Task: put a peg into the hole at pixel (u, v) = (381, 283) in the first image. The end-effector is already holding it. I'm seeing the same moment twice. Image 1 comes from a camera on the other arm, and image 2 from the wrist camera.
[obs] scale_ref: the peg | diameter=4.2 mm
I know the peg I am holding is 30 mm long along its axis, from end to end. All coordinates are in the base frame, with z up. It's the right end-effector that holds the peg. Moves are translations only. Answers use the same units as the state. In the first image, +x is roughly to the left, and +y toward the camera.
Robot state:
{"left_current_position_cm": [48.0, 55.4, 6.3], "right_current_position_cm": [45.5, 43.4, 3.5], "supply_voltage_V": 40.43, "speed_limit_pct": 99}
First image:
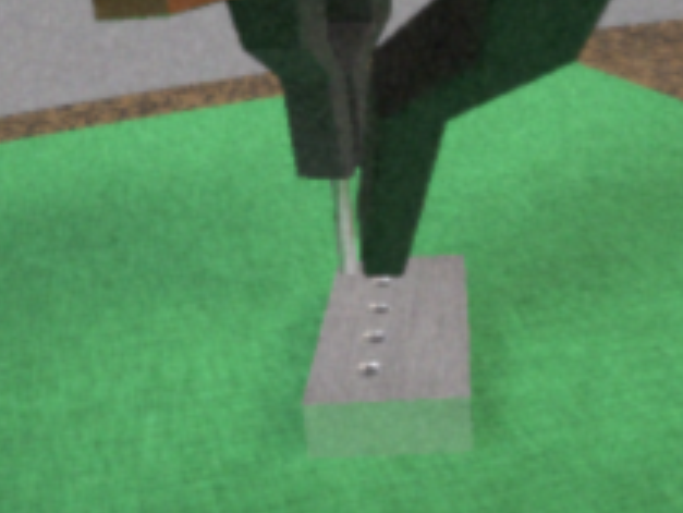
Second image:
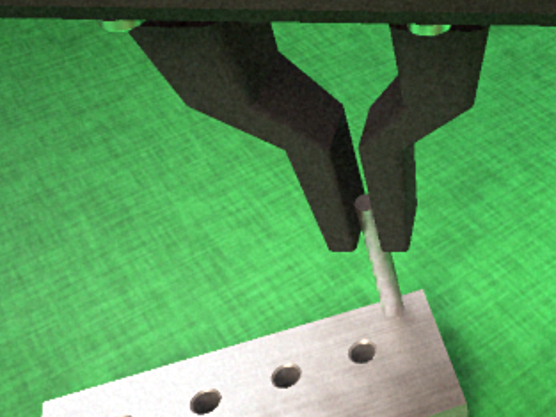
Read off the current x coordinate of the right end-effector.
45.5
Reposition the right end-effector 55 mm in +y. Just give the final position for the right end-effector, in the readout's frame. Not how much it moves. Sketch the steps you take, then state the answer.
Now at [45.5, 43.4, 3.5]
Move by [0.0, 5.5, 0.0]
x: 45.5 + 0.0 = 45.5
y: 43.4 + 5.5 = 48.9
z: 3.5 + 0.0 = 3.5
Final answer: [45.5, 48.9, 3.5]
